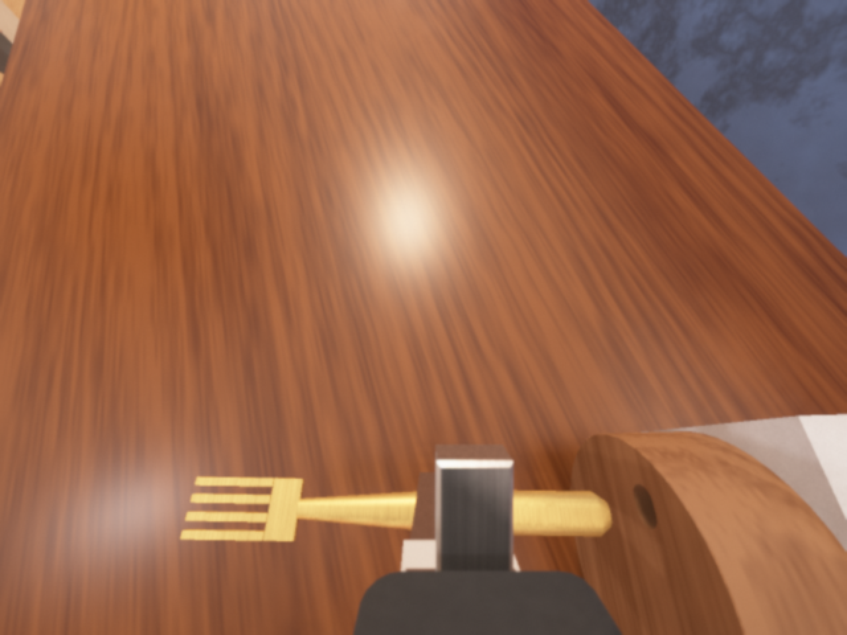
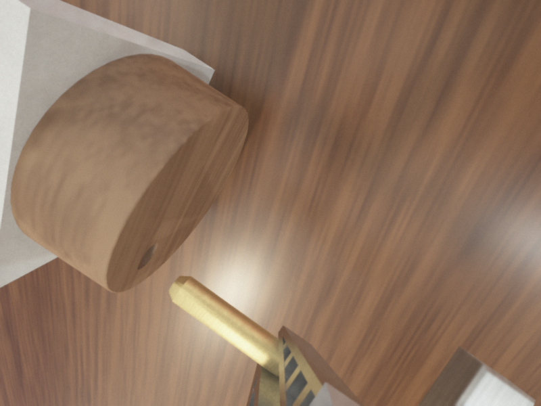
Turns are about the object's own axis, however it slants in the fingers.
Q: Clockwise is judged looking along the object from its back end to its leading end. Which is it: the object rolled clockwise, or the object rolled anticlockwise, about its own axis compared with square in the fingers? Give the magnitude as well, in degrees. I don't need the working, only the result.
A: anticlockwise, 24.3°

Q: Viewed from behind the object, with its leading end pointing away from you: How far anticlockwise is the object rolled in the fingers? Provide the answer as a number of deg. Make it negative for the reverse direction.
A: 24.3

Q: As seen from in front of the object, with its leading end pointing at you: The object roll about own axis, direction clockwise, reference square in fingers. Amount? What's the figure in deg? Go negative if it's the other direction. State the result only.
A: 24.3

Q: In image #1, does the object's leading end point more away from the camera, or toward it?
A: away
